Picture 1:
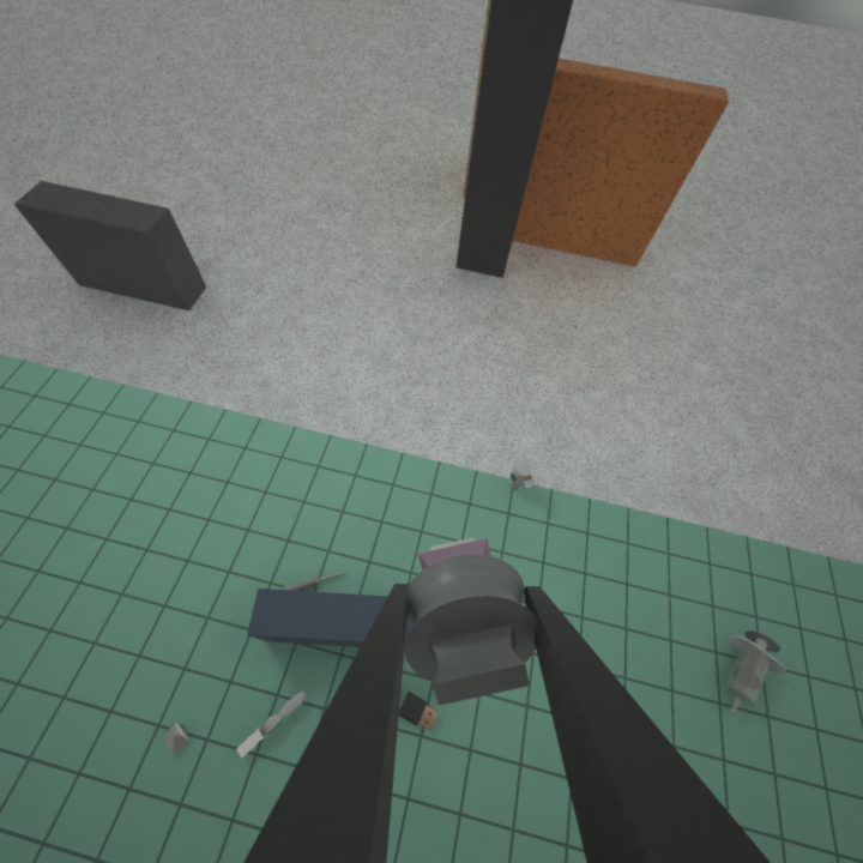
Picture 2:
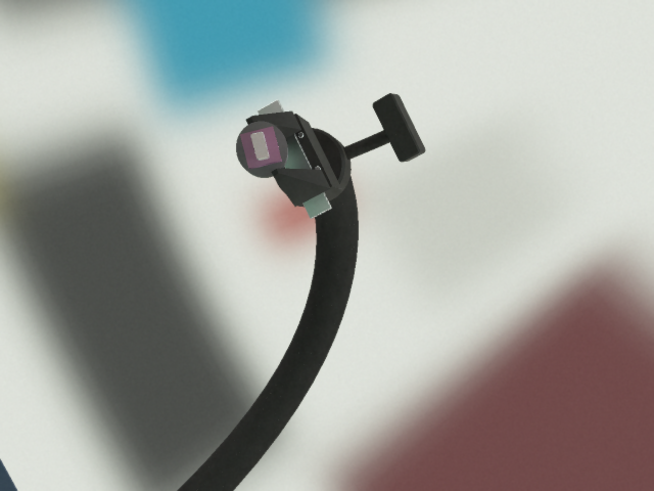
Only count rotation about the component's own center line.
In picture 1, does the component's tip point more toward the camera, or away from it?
Away

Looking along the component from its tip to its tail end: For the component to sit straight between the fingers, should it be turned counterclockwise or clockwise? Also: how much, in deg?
11.9 degrees counterclockwise
